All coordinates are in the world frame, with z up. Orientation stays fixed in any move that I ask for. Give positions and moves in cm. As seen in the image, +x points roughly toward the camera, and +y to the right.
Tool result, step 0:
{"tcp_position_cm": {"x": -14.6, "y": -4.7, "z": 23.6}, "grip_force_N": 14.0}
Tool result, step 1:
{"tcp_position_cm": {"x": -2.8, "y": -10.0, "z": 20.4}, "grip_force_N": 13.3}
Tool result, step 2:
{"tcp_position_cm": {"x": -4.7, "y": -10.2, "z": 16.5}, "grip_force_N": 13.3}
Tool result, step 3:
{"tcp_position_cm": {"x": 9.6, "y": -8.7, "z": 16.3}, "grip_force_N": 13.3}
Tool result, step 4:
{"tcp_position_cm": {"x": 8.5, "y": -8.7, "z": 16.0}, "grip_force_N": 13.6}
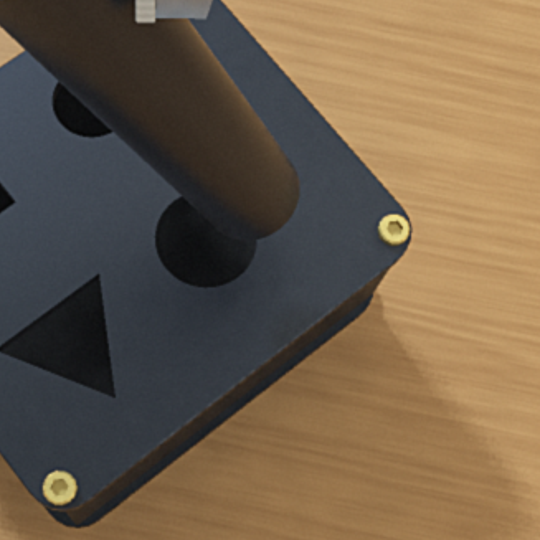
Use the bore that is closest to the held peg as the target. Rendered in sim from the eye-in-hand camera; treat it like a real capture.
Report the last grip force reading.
13.6 N
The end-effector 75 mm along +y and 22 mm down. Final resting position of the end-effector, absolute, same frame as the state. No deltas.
{"x": 8.5, "y": -1.2, "z": 13.8}
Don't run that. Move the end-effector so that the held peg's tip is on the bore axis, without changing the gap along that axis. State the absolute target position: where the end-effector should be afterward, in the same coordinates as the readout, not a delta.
{"x": 8.7, "y": -9.5, "z": 16.0}
